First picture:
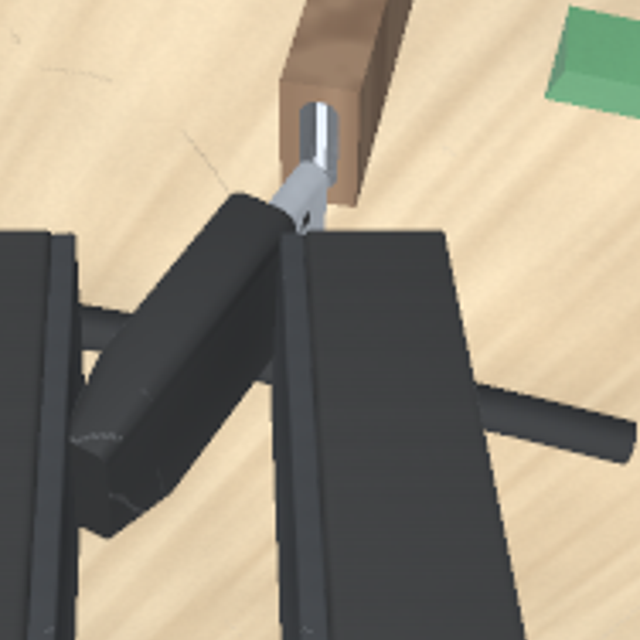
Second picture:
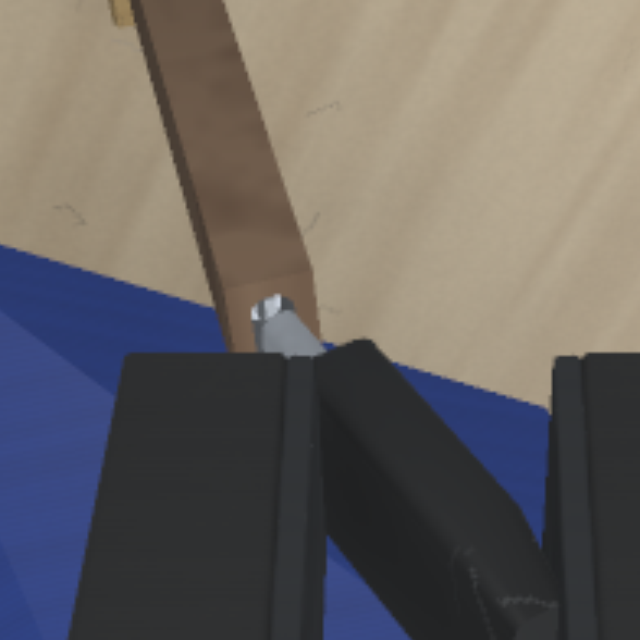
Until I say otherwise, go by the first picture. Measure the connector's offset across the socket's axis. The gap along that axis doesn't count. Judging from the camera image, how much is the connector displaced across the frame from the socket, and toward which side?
0.7 mm toward the right
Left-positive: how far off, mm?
-0.7 mm
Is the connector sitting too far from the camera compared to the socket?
Yes
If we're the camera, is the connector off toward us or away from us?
away from us
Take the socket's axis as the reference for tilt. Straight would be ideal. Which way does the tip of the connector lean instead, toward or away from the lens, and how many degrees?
Toward the lens, 4°
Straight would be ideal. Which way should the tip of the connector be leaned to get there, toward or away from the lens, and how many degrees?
Away from the lens, 4°
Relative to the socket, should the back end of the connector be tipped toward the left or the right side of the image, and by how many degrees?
Toward the right side, 17 degrees
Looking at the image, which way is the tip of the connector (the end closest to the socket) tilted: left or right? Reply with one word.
right
